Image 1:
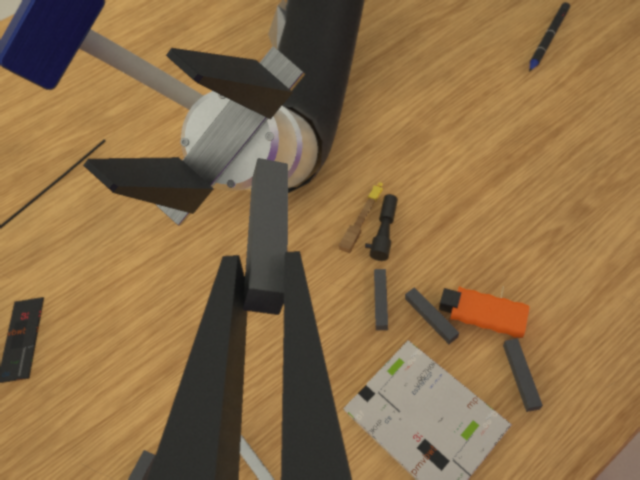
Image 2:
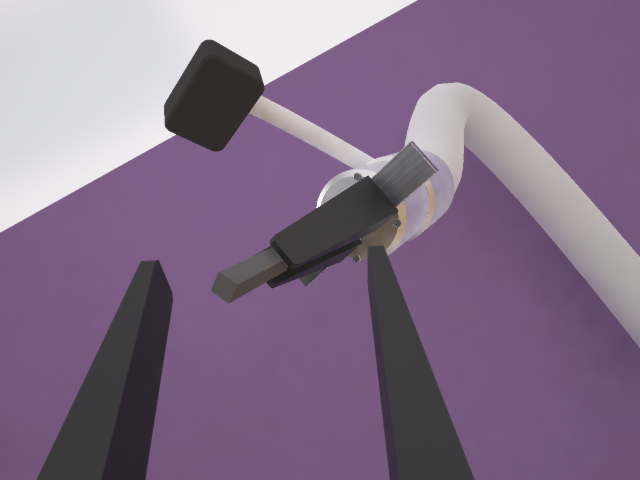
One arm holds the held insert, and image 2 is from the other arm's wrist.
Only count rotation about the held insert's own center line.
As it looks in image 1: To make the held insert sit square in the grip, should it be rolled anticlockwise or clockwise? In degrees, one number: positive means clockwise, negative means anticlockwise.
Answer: -19
